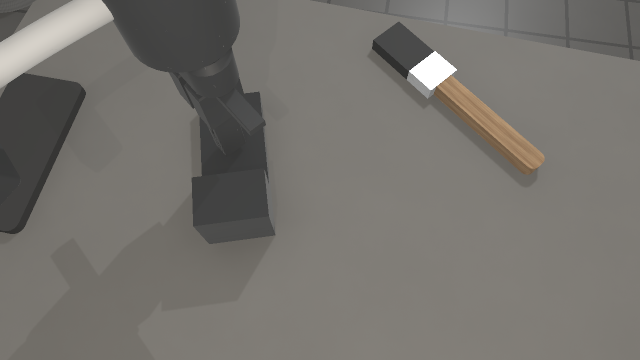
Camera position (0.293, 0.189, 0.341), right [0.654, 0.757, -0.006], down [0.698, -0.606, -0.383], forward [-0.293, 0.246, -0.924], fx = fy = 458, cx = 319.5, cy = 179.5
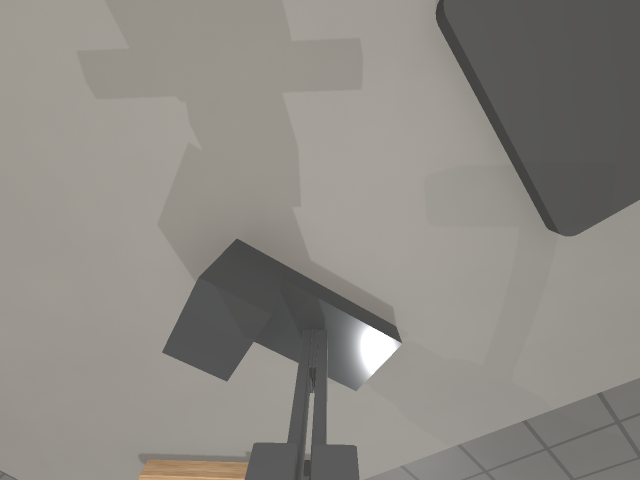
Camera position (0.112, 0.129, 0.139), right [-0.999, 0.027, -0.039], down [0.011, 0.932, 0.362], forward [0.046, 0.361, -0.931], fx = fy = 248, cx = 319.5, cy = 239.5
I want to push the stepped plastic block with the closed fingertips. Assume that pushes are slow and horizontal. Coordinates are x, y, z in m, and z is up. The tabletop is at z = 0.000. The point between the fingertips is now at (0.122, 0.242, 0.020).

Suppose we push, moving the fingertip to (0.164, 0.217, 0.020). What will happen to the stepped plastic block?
It slides along with almost no turn.

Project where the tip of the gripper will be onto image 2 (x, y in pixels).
(243, 307)

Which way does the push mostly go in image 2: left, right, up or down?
left

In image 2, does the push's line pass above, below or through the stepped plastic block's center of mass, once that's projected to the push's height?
Through it

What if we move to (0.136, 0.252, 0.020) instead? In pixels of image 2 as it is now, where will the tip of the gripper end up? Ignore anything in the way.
(294, 353)

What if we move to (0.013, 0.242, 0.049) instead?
(535, 387)

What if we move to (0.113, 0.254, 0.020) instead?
(330, 355)

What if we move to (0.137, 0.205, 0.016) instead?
(287, 285)
